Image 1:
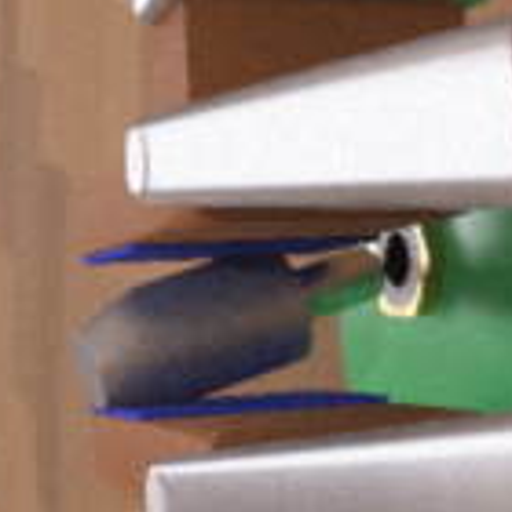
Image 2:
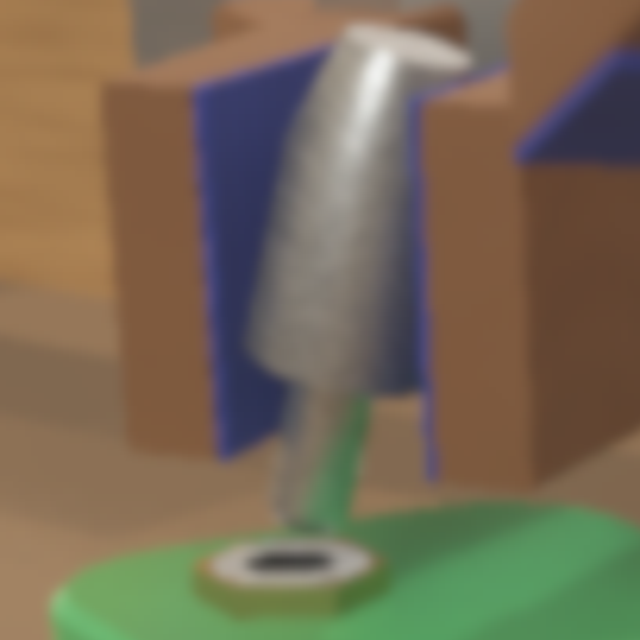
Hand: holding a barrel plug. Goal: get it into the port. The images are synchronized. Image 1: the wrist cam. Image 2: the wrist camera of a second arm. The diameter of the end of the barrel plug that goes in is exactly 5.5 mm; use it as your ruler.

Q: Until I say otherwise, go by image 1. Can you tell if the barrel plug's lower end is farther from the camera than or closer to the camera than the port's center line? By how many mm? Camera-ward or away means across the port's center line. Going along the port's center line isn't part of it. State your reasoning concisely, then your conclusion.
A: Image 1: tip at (376, 269), port at (397, 260)
Image 2: tip at (304, 521), port at (290, 562)
Let g be the gap along the axis, d the offset away from image 1's camera, and s the offset downward in image 1
s ≈ 0.9 mm
In image 1 it looks 2.2 mm out along the axis: 0.88 g + 0.47 d = 2.2
In image 2 it looks 2.6 mm out along the axis: 0.96 g - 0.23 d - 0.14 s = 2.6
Solving: g = 2.7 mm, d = -0.4 mm
Answer: Closer, 0.4 mm

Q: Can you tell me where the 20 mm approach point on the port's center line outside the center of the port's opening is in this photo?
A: (213, 267)

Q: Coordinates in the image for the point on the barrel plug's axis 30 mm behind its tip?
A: (103, 364)

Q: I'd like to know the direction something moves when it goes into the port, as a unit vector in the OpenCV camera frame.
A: [0.94, -0.04, 0.35]

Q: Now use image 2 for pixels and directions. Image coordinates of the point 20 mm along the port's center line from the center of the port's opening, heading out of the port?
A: (278, 255)

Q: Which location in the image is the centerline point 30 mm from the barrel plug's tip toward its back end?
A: (402, 72)

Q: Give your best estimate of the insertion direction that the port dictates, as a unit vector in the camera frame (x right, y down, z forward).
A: [-0.01, 0.96, 0.29]

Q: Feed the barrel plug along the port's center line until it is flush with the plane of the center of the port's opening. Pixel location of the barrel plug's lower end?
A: (306, 562)

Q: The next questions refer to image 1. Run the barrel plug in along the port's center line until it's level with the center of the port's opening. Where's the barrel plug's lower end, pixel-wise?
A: (400, 268)

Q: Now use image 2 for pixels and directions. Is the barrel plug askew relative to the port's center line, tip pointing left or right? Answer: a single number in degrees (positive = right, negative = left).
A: -13

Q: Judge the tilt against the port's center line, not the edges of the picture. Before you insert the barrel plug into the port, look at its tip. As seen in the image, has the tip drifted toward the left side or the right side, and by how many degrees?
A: The left side, 13 degrees

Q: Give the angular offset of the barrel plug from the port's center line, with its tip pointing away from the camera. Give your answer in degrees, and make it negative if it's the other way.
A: +7

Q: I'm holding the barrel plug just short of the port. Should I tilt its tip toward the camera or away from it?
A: Toward the camera.
